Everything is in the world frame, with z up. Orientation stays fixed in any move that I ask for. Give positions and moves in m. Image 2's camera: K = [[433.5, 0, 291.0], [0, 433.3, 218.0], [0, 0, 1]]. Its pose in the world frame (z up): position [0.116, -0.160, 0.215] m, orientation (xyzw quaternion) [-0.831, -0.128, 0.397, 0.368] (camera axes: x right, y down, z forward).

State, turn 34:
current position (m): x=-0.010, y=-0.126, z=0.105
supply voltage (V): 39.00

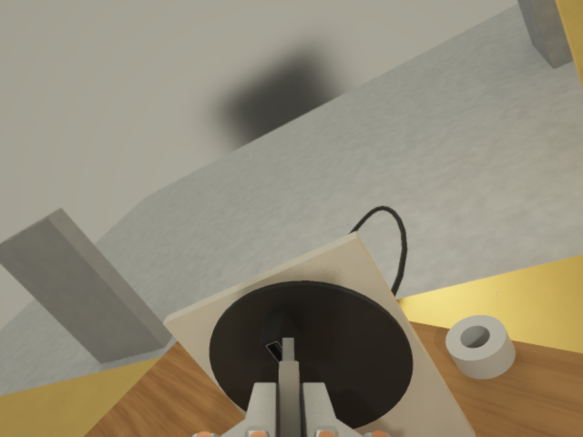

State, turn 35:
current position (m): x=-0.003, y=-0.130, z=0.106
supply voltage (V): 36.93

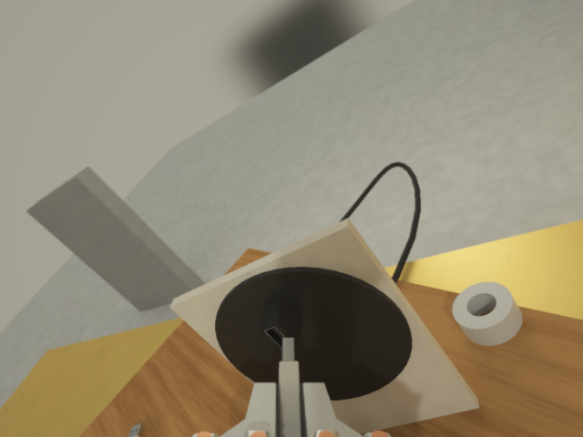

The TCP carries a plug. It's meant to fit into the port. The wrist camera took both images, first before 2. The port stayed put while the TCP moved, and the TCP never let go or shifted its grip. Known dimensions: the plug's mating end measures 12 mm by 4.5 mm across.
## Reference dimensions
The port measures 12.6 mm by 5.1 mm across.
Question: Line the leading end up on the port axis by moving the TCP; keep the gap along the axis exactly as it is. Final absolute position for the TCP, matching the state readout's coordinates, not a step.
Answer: x=-0.010, y=-0.134, z=0.104

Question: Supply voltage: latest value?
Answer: 36.93 V
